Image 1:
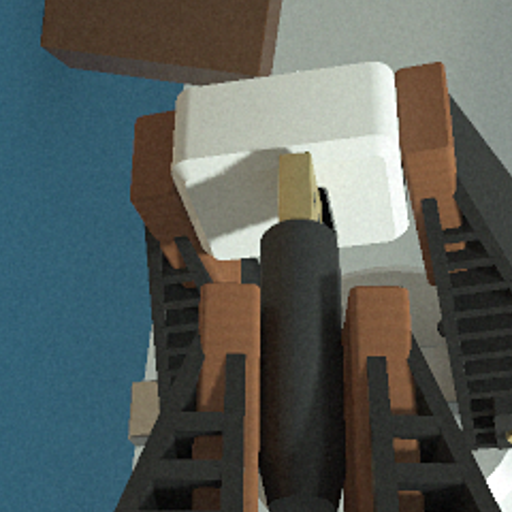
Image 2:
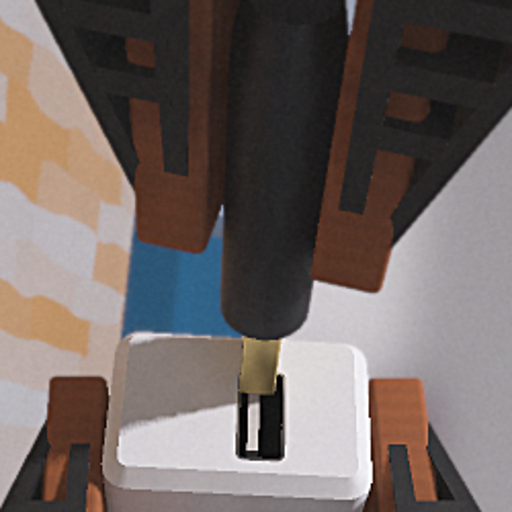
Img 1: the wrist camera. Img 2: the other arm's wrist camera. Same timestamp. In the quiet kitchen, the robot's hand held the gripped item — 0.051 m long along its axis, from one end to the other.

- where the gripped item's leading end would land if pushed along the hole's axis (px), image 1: (300, 178)

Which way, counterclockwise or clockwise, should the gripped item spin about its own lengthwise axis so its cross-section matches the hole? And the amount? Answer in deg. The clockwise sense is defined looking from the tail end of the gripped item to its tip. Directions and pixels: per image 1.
2° counterclockwise

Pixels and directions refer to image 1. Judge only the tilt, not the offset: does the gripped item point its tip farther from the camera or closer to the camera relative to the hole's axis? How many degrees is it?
1° closer

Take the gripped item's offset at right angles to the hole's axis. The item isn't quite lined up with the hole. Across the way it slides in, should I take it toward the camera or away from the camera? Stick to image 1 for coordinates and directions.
away

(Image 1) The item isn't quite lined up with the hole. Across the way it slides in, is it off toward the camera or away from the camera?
toward
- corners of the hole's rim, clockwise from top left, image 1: (288, 191), (324, 187), (336, 239), (303, 243)
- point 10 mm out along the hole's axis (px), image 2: (267, 365)
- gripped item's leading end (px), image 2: (259, 356)
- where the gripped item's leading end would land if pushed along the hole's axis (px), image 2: (258, 357)

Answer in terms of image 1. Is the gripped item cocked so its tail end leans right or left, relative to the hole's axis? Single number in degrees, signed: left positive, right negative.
0
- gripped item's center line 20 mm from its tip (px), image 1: (301, 297)

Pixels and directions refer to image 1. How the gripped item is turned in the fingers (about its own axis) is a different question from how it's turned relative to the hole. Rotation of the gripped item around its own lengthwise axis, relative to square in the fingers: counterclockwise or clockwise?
counterclockwise
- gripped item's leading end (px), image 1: (300, 179)
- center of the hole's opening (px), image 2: (261, 414)
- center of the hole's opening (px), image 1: (313, 216)
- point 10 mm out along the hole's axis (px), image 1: (314, 270)

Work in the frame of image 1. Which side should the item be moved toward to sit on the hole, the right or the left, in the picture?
right

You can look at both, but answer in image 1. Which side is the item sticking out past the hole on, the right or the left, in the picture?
left

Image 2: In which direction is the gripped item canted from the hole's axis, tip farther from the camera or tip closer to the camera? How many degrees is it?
1° farther

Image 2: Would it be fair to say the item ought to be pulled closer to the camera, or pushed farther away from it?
pulled
